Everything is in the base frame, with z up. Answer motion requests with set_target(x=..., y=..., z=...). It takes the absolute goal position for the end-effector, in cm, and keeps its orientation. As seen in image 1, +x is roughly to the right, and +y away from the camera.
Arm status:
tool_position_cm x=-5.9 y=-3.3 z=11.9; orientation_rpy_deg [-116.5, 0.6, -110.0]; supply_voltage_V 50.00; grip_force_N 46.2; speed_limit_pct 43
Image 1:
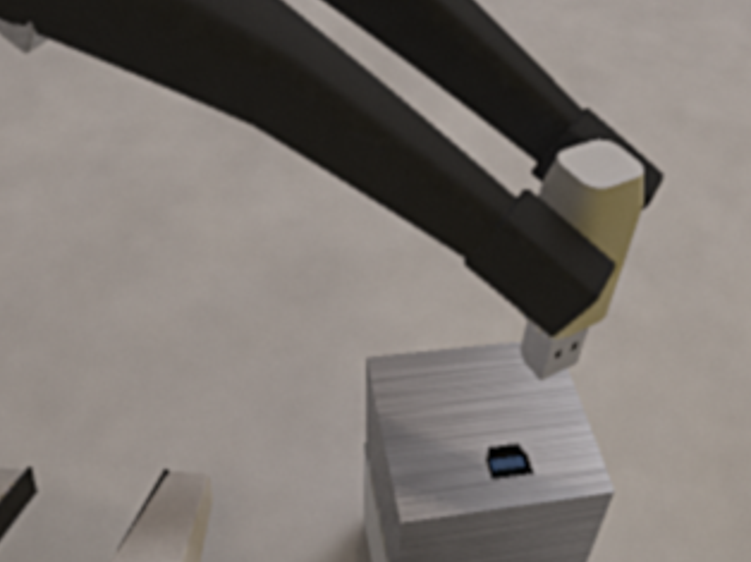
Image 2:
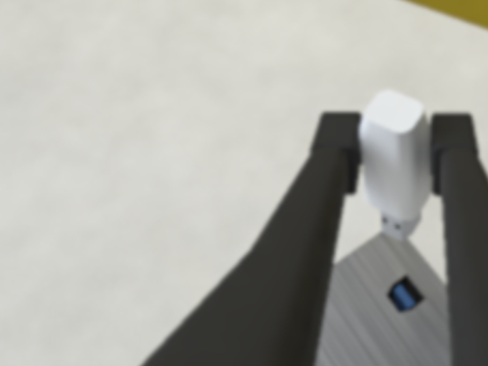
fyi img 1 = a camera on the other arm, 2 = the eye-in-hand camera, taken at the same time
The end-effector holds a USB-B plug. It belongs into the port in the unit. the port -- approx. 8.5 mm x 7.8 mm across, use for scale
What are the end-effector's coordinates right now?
x=-5.9 y=-3.3 z=11.9
